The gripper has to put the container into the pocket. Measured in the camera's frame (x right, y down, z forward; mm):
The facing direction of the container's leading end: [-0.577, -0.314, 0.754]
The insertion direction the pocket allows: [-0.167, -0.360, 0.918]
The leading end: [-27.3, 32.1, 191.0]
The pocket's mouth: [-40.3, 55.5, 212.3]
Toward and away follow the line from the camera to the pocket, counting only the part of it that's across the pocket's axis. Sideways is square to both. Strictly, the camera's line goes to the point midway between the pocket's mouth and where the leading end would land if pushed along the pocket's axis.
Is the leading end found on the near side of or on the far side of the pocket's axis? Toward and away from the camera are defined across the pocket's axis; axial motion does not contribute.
near side
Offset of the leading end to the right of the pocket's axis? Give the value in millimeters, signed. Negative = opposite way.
9.8
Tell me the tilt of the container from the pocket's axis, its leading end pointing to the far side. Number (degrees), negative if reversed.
0.0
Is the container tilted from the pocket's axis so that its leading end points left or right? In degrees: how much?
left, 25.7 deg
